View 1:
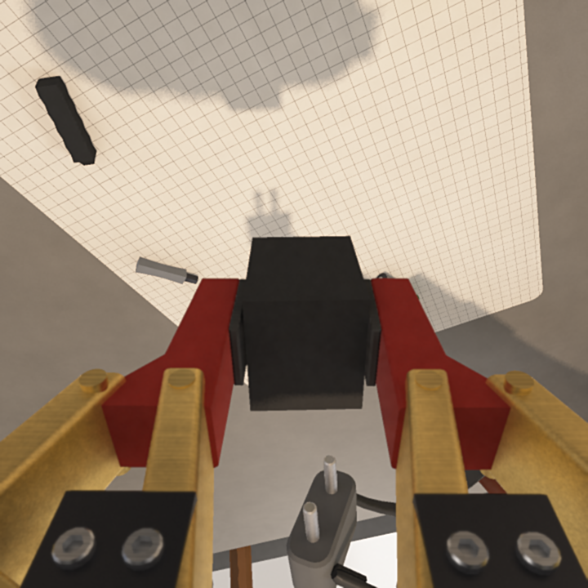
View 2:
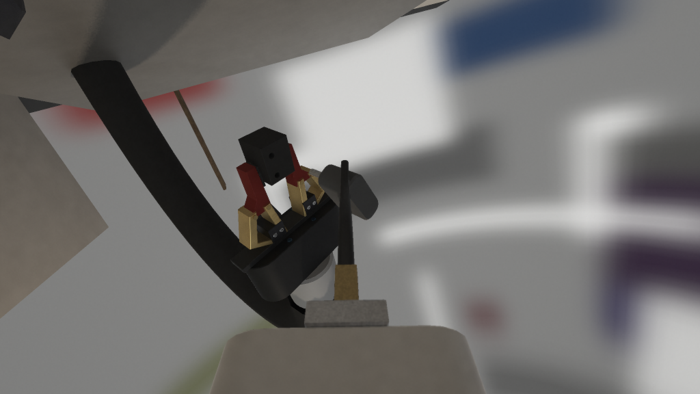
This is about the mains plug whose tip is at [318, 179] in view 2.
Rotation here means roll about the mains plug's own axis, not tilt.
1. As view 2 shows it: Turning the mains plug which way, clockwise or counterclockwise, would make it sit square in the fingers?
clockwise
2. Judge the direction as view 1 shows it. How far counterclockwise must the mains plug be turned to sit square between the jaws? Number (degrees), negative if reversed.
29.0
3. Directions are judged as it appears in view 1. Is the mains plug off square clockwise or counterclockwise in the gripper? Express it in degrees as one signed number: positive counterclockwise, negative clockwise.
-29.0
